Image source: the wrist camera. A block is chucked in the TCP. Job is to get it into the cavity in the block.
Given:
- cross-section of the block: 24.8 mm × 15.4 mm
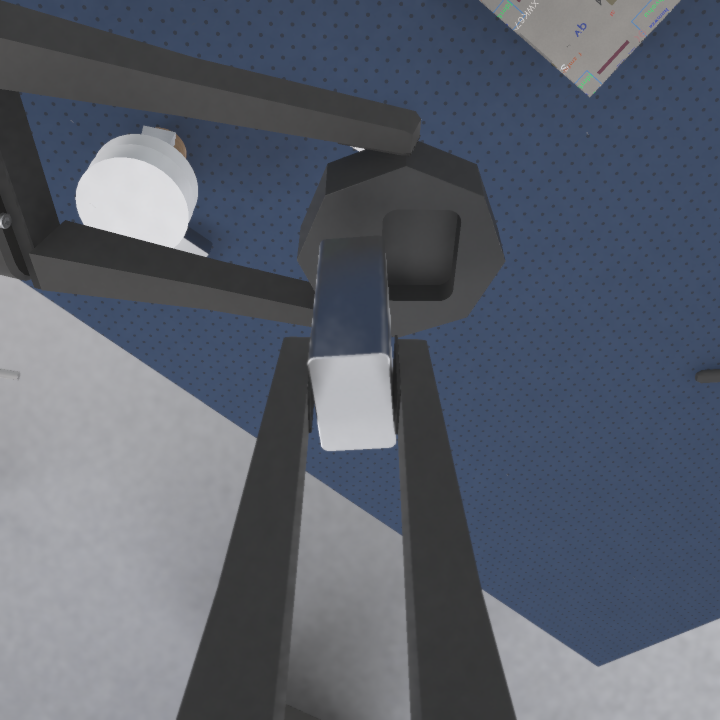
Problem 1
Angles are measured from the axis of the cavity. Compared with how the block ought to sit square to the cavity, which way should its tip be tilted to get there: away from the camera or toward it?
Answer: Toward it
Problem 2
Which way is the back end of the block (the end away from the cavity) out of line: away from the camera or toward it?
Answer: Toward it
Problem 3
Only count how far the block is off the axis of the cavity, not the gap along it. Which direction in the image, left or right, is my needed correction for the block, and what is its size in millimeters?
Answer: Right, 16 mm
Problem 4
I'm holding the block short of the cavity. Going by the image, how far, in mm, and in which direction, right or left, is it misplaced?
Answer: 16 mm, left
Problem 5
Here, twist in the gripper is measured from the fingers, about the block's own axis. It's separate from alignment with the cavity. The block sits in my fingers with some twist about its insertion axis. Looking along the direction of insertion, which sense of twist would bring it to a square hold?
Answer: Clockwise
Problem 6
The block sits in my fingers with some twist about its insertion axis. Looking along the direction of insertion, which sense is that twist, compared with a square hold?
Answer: Counterclockwise
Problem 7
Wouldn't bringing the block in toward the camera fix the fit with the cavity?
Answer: No
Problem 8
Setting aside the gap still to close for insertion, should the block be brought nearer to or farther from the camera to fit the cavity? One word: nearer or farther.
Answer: farther
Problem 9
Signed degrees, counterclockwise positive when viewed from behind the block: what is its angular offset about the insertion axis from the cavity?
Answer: +5
